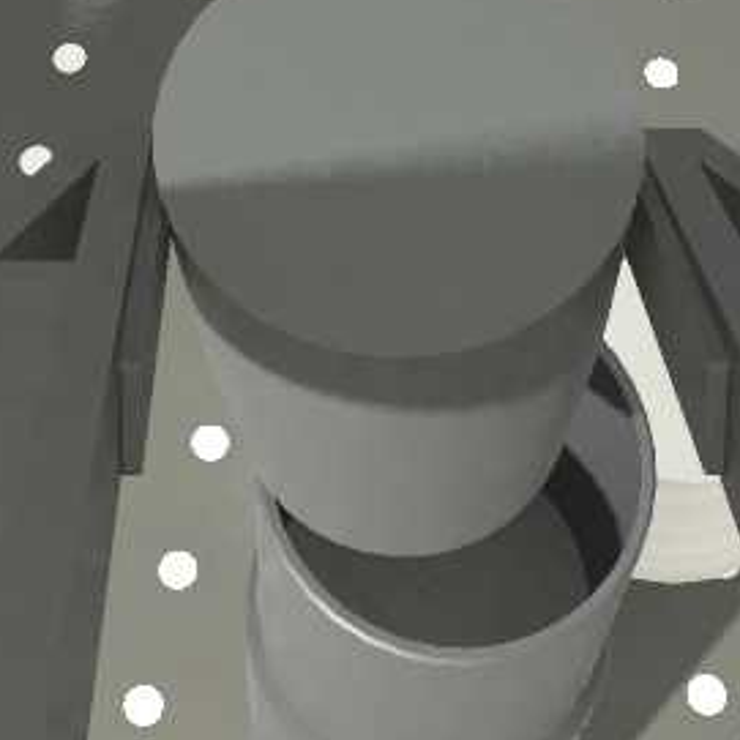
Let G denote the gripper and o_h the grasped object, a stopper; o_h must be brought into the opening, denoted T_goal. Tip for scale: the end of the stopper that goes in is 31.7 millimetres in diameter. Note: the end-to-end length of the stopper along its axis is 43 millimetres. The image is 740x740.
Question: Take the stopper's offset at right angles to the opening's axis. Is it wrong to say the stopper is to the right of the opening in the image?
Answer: Yes
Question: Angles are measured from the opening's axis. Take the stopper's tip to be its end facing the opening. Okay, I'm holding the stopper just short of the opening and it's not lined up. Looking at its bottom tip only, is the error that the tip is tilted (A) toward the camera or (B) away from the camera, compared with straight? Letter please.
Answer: A
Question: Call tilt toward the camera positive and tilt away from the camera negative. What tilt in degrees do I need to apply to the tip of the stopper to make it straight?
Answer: -3°
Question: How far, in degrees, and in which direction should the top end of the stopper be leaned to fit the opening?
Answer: 3° to the right
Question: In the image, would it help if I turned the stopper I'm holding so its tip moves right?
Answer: No
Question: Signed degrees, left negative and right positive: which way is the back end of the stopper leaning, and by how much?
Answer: -3°
